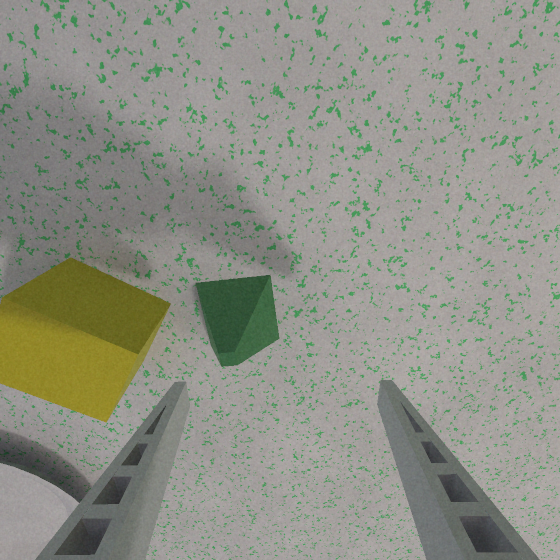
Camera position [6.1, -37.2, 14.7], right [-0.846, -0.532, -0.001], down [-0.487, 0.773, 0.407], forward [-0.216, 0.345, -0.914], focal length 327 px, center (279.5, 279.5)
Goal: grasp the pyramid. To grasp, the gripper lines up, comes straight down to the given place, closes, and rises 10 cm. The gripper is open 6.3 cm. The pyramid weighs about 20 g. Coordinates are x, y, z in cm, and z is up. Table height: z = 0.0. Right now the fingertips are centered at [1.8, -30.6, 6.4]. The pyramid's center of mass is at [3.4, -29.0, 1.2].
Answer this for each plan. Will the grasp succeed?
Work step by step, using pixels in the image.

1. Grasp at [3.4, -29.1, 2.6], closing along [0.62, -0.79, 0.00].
Open fingertips: [221, 276] and [244, 395]
Their height above the table: 2.6 cm
Way in: clear.
The fingers overlap it by 1.3 cm from their tips.
Width at the pads: 1.6 cm
Once gripped, the pads press on it about 20° from head-on.
Weight: about 20 g
Center of mass: [236, 323], 0.1 cm horizontally from the middle of where it's gripped
The pads can hold that.
Answer: Yes
